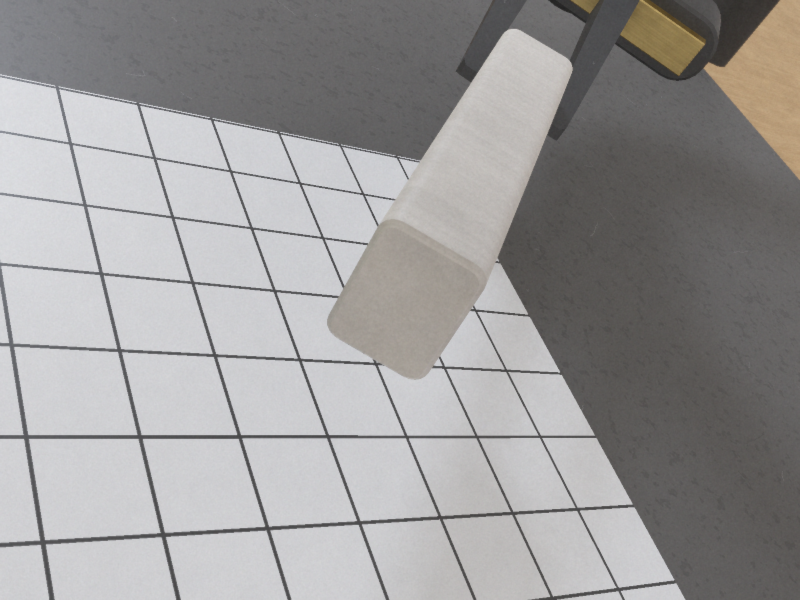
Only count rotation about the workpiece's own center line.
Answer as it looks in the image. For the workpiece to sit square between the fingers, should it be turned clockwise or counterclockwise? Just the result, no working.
clockwise
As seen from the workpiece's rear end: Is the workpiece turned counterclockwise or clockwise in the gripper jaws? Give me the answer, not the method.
clockwise
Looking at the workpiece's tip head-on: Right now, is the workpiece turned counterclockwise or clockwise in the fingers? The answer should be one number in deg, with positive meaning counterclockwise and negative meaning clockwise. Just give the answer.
4
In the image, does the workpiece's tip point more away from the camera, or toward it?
toward
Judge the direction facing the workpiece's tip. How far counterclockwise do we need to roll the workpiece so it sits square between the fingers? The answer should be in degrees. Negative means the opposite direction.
-4
